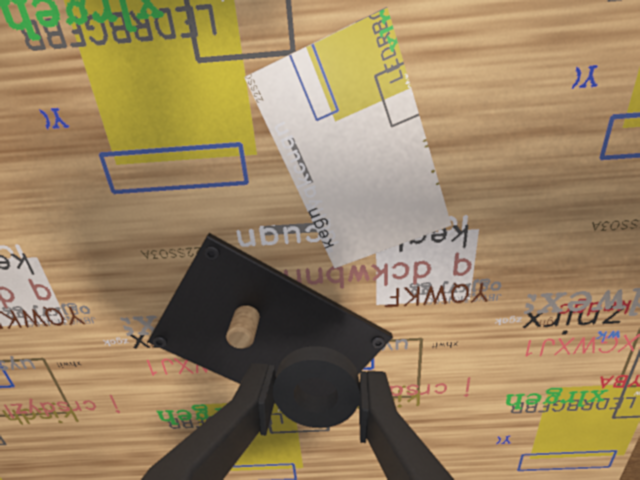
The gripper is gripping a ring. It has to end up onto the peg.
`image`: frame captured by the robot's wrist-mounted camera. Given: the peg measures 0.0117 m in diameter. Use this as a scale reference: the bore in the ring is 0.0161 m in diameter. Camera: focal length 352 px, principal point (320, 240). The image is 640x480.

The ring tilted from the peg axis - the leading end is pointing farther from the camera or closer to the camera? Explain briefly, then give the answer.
If it were straight, the ring would be seen about 47° from end-on
It's seen about 43° from end-on
Its back end leans 47 - 43 = 4° closer to the camera, so its leading end points farther from the camera
Final answer: Farther
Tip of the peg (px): (239, 340)
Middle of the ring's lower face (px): (317, 380)
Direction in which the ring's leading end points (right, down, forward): [0.08, -0.35, 0.93]
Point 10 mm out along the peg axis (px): (234, 356)
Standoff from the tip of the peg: 19.4 mm
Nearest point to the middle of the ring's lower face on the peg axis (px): (228, 375)
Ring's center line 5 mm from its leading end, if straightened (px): (317, 390)
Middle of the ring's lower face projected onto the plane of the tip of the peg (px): (318, 344)
